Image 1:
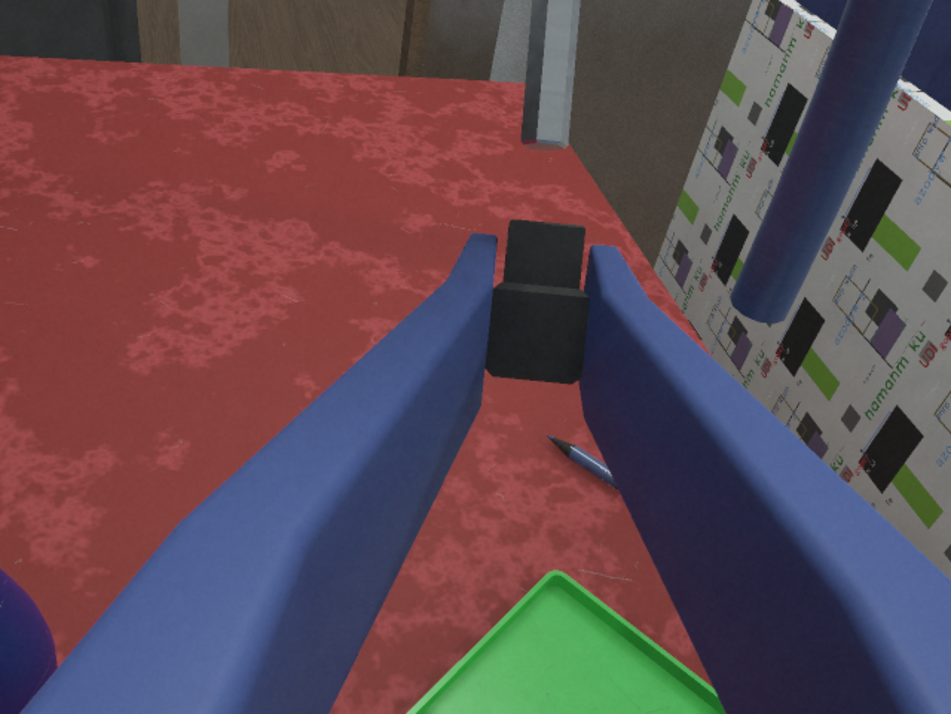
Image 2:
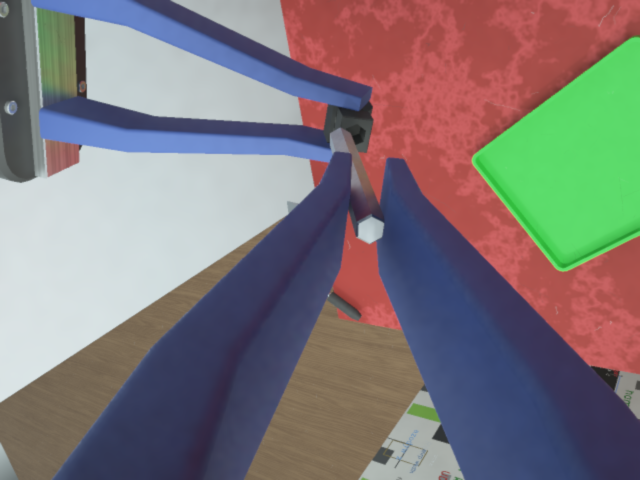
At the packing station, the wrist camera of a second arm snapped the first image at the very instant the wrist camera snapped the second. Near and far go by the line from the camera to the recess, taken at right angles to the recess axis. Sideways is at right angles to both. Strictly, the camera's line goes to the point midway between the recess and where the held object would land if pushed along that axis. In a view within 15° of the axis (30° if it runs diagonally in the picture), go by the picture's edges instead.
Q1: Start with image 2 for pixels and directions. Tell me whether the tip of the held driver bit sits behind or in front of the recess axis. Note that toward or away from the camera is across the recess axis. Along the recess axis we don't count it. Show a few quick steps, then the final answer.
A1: Image 2: tip at (339, 138), recess at (355, 135)
Image 1: tip at (544, 146), recess at (545, 226)
Let g be the gap along the axis, d the offset away from image 2's camera, and s the offset to the right in image 2
s ≈ -4.7 mm
In image 2 it looks -1.3 mm out along the axis: 0.36 g + 0.93 d + 0.03 s = -1.3
In image 1 it looks 11.6 mm out along the axis: 0.99 g - 0.08 d - 0.11 s = 11.6
Solving: g = 10.8 mm, d = -5.4 mm
So: in front

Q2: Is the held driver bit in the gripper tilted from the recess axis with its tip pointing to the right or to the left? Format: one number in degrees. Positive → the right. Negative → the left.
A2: 1

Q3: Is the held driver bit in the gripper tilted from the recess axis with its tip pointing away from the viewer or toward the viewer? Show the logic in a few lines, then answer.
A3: If it were straight, the held driver bit would be seen about 21° from end-on
It's seen about 19° from end-on
Its tail end leans 21 - 19 = 2° toward the viewer, so its tip points away from the viewer
So: away

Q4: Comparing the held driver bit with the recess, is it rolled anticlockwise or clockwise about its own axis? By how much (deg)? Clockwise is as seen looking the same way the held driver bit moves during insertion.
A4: anticlockwise, 8°

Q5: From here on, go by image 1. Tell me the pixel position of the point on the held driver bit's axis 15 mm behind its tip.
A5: (552, 43)

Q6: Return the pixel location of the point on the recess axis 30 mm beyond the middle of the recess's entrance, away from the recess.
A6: (565, 33)

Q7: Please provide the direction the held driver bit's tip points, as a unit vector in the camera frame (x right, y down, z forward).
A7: [-0.08, 0.99, 0.07]

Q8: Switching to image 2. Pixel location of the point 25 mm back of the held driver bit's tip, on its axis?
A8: (349, 167)

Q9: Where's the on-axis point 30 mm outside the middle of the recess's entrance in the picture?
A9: (372, 169)

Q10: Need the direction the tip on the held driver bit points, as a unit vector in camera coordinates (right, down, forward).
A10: [-0.06, -0.46, 0.88]

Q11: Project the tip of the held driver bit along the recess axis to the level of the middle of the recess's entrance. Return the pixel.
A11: (335, 127)

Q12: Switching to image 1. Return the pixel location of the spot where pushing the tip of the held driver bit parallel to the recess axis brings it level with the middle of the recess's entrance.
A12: (536, 219)

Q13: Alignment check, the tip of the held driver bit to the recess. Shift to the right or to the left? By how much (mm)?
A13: right, 1.5 mm

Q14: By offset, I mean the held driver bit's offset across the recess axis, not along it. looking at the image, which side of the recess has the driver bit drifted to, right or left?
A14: left

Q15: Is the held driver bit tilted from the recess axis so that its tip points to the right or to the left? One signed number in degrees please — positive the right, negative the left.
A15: 1
